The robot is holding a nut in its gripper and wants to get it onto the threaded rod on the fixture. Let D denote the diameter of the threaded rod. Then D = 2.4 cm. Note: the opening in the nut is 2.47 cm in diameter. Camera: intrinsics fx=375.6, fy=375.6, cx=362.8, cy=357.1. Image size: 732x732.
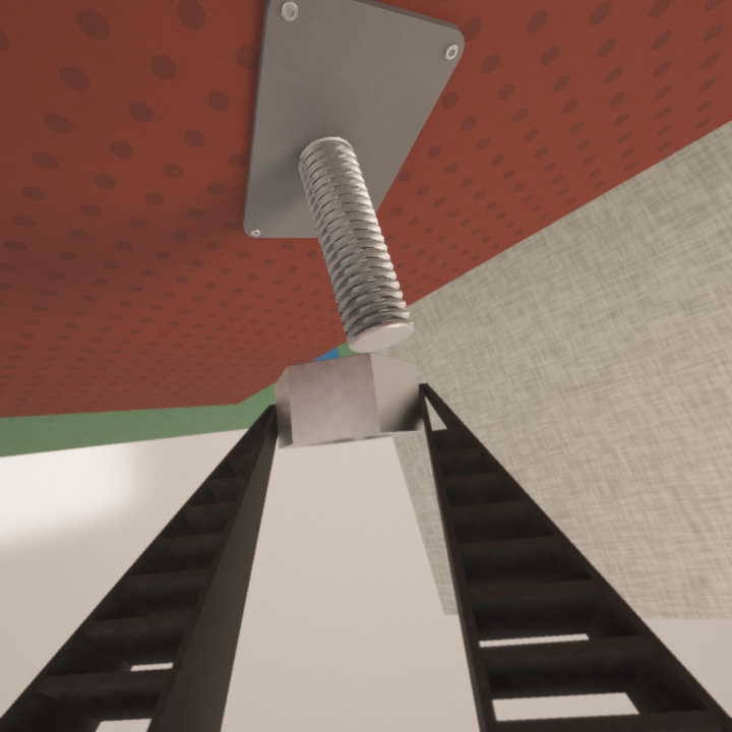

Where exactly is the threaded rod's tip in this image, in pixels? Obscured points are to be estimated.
[381, 340]

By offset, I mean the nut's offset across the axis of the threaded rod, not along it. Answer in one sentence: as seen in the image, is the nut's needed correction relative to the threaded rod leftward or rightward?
Its needed correction is rightward.

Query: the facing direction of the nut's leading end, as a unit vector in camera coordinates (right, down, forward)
[-0.12, -0.96, 0.25]

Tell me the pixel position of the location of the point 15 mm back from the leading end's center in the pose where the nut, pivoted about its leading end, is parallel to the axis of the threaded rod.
[355, 420]

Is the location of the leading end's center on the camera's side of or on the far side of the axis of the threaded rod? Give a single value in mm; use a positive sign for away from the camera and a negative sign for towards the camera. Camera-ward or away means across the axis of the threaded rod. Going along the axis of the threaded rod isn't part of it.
-11

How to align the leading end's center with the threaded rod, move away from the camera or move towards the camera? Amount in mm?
11 mm away

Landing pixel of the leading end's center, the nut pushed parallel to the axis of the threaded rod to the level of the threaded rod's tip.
[335, 342]

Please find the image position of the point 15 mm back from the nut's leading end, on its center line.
[348, 421]

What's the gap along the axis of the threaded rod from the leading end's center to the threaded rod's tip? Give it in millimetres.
10 mm

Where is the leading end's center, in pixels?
[343, 373]

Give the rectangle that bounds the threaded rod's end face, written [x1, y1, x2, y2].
[351, 326, 412, 352]
